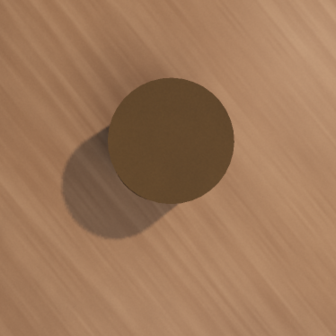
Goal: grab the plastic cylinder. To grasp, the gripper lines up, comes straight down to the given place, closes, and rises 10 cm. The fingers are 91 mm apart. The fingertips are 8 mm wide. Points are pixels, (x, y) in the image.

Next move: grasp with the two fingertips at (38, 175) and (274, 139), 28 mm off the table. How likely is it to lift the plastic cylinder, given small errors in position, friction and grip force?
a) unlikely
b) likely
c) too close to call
b
